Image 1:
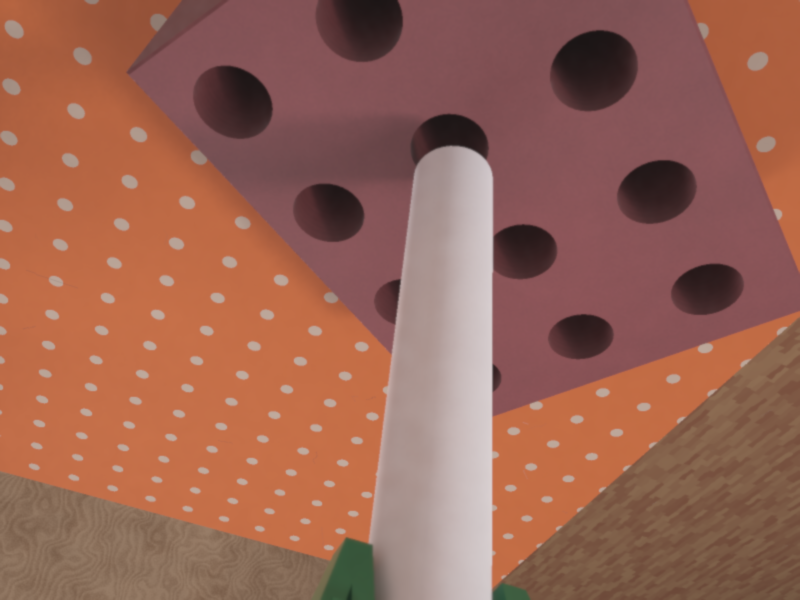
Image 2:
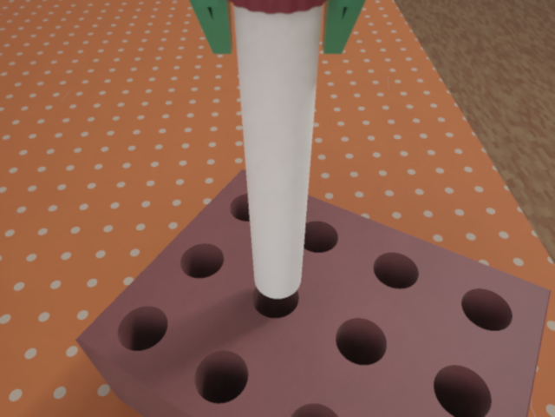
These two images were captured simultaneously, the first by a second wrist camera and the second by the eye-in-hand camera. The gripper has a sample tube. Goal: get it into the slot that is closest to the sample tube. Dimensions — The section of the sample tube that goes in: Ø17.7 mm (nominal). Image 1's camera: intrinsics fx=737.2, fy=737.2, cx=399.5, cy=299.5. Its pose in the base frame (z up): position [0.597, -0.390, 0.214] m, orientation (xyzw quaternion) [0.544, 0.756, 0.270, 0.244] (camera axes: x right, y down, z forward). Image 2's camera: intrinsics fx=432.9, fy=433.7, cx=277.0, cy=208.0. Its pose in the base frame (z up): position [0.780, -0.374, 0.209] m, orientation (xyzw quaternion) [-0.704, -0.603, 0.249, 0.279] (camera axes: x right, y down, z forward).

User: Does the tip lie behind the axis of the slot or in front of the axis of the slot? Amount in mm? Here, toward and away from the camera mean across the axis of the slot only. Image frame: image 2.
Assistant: Behind, 1 mm

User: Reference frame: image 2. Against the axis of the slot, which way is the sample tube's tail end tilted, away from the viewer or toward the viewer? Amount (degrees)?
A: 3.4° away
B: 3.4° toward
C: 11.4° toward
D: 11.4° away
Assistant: B

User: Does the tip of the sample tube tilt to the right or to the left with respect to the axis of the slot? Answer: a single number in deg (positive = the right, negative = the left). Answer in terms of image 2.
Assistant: -0.7

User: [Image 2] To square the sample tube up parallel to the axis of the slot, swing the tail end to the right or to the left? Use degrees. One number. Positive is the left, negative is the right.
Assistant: +0.7
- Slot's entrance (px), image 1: (449, 149)
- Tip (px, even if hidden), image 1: (453, 176)
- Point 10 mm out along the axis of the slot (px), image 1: (448, 172)
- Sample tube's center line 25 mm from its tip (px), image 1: (448, 249)
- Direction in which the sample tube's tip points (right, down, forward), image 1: [0.09, -0.72, 0.69]
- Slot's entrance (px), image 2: (275, 297)
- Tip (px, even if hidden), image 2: (277, 279)
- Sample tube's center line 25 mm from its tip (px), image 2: (277, 240)
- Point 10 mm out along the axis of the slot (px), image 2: (275, 283)
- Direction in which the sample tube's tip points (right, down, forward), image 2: [0.00, 0.65, 0.76]
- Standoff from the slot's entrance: 12 mm
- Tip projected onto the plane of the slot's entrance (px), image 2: (278, 296)
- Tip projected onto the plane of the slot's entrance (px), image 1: (454, 149)

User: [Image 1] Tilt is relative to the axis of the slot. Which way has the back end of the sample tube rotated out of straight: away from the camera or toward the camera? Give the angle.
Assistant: Away from the camera, 3.4°

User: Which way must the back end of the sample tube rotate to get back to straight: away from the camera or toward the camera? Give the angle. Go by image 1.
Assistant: Toward the camera, 3.4°

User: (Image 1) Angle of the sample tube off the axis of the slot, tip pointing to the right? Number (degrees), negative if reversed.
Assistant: +0.8

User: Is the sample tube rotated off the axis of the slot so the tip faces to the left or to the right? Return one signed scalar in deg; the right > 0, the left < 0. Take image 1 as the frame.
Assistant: +0.8
